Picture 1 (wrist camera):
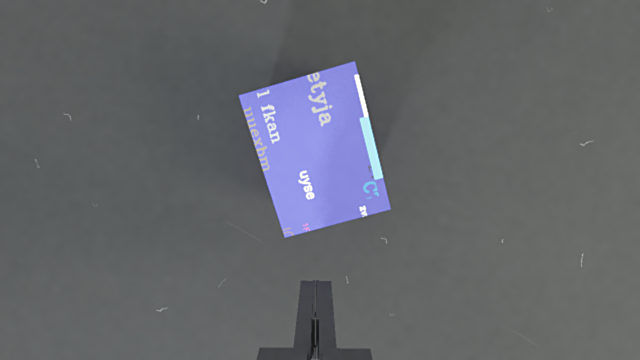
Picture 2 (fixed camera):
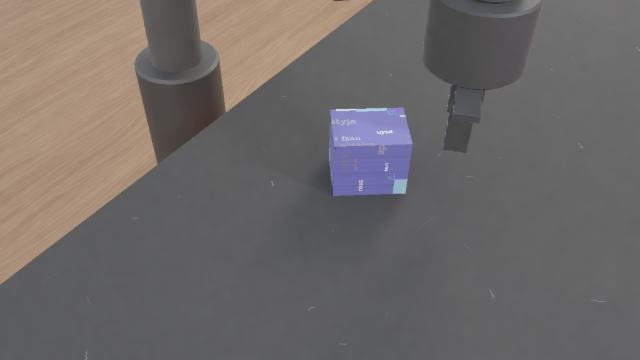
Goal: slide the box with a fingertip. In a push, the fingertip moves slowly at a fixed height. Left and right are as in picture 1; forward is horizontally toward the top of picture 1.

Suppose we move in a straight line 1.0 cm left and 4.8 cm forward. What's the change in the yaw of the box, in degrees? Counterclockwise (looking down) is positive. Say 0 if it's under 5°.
-18

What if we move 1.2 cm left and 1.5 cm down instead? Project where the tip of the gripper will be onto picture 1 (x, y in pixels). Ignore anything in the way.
[294, 280]

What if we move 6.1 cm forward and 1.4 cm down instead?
[315, 171]

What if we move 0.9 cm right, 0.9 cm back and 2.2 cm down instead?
[331, 287]

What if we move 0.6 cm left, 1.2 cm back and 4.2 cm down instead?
[306, 274]

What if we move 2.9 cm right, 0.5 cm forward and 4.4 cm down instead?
[361, 249]

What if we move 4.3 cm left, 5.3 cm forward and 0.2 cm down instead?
[223, 192]
